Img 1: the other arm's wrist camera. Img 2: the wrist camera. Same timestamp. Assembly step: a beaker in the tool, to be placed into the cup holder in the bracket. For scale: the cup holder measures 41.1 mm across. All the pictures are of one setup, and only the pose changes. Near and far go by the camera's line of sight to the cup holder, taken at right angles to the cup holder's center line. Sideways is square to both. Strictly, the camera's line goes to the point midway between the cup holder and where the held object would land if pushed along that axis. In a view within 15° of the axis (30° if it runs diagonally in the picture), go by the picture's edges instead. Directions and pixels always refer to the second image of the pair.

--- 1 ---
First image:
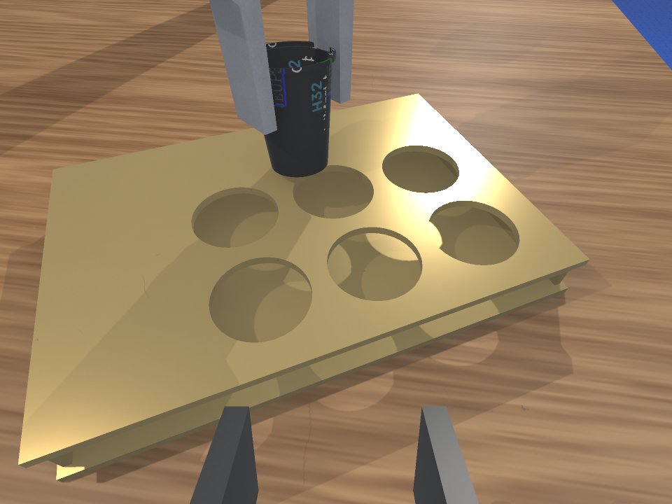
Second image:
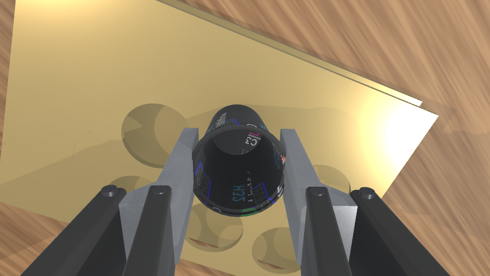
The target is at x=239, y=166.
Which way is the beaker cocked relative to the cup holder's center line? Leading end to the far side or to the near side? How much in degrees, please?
7° to the far side
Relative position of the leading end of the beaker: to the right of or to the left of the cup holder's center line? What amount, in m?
0.0037 m left
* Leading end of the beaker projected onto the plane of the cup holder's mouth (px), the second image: x=237, y=127
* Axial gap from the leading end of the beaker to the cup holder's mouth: 0.0040 m

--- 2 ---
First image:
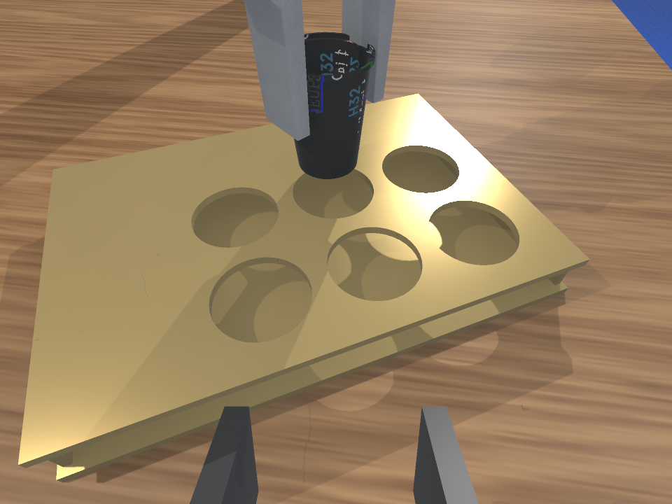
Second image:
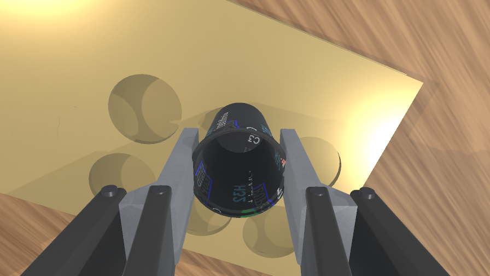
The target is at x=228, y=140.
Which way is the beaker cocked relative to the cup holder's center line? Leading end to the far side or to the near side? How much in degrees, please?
0°
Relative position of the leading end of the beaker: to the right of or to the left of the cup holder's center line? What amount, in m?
0.0056 m right
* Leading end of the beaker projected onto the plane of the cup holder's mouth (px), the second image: x=239, y=123
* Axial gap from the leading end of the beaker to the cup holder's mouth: 0.0093 m

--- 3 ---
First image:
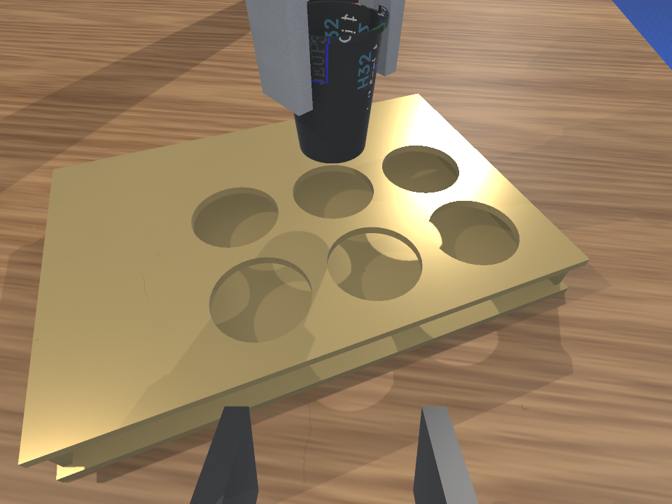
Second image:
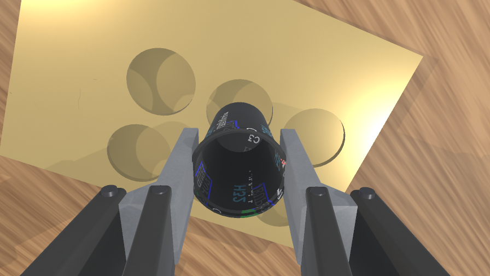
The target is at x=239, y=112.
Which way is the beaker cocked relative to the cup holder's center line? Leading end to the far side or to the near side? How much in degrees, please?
0°
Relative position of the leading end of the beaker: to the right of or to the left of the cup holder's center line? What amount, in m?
0.0000 m
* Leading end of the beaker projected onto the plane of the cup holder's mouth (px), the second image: x=239, y=112
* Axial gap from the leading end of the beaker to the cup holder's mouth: 0.0276 m

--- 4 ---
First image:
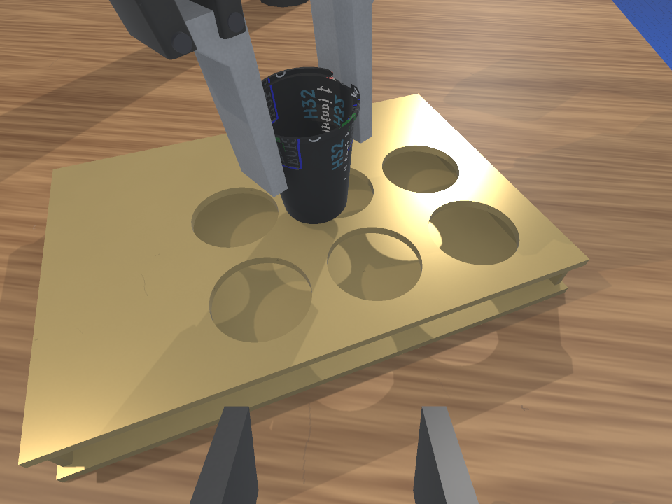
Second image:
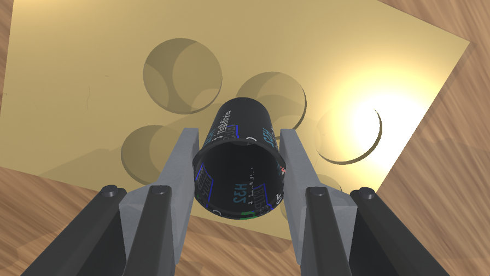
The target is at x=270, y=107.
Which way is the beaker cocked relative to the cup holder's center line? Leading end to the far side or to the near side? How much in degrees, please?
2° to the near side
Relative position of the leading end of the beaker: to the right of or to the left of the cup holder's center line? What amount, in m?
0.0166 m left
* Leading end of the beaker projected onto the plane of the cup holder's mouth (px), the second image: x=242, y=117
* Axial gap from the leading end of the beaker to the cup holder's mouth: 0.0071 m

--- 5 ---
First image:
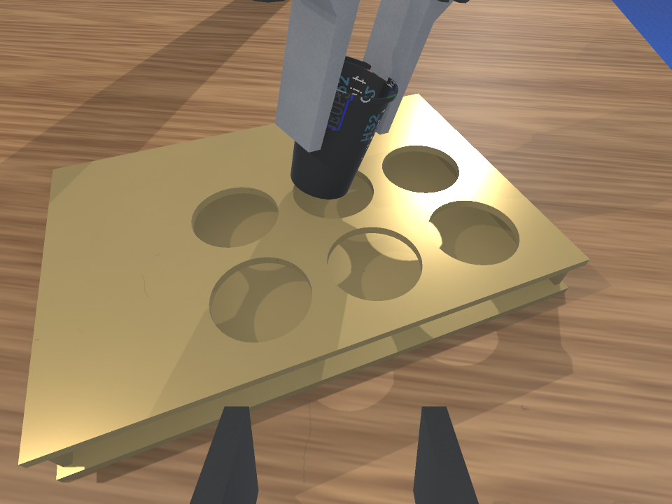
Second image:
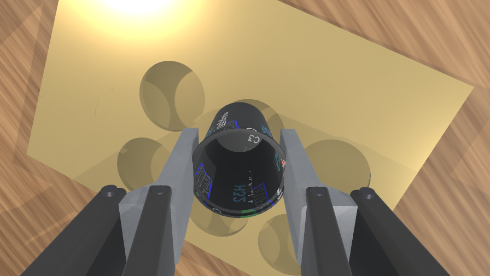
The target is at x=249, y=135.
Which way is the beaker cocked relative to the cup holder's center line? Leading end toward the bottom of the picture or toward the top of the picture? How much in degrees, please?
7° up
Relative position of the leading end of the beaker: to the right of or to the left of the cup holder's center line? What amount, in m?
0.0040 m left
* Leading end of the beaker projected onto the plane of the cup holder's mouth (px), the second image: x=242, y=125
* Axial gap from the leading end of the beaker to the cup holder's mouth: 0.0056 m

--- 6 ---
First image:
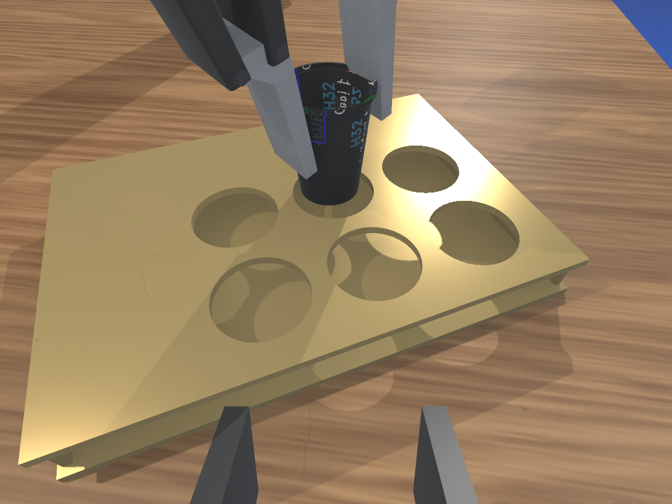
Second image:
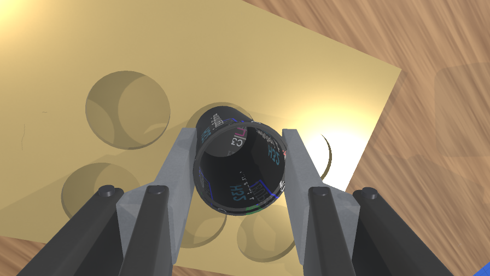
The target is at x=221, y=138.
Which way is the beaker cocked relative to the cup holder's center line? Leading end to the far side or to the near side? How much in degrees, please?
0°
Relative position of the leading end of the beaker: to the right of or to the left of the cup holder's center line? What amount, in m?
0.0021 m right
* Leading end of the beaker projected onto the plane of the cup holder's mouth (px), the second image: x=222, y=132
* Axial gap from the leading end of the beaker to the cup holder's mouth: 0.0002 m
